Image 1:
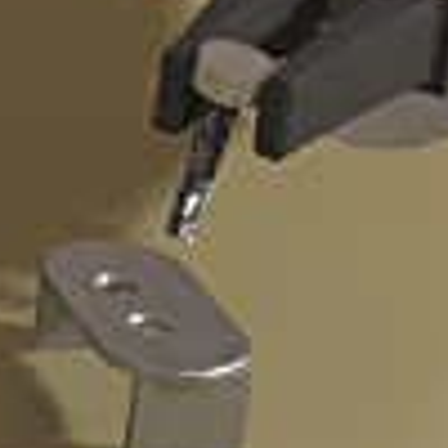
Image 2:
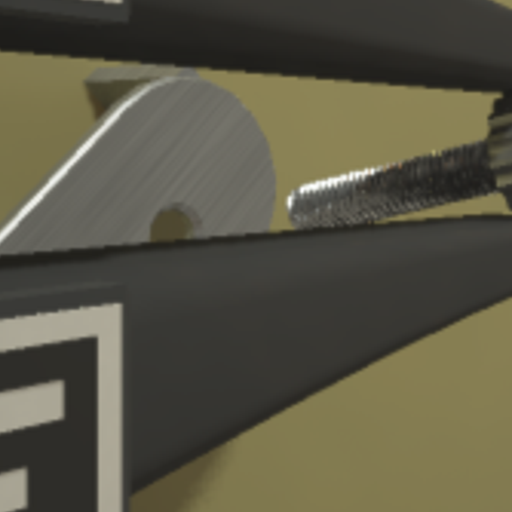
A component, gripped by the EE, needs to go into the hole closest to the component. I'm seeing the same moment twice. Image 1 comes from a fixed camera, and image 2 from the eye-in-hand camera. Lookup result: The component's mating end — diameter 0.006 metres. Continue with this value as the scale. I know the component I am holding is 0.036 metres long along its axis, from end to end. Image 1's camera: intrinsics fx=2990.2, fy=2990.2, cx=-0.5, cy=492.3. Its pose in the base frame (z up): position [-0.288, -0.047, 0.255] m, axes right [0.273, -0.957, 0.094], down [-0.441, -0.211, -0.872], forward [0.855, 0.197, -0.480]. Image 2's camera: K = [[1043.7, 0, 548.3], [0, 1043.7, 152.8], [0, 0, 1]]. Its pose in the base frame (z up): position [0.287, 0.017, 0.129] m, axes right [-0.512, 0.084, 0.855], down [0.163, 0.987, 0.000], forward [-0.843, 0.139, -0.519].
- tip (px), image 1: (178, 232)
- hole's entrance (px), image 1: (150, 324)
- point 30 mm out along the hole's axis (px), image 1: (170, 173)
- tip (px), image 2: (303, 211)
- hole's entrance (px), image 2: (176, 236)
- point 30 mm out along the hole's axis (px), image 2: (358, 247)
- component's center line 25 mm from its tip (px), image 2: (481, 168)
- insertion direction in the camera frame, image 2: [-0.85, 0.00, 0.52]
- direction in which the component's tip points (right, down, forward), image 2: [-0.86, 0.21, 0.47]
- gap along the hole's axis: 20 mm
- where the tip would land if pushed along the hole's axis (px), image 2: (187, 207)
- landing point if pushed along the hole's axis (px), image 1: (164, 332)
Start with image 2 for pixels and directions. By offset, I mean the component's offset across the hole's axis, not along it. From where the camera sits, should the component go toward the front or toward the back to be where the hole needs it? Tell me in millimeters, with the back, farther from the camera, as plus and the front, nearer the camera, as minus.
-1 mm
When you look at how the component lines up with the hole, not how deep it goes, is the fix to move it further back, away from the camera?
No
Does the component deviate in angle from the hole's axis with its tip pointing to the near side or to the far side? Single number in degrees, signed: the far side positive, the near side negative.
-1.3
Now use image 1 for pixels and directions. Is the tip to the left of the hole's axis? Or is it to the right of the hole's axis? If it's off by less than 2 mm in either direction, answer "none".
right
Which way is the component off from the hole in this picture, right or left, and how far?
Right, 3 mm
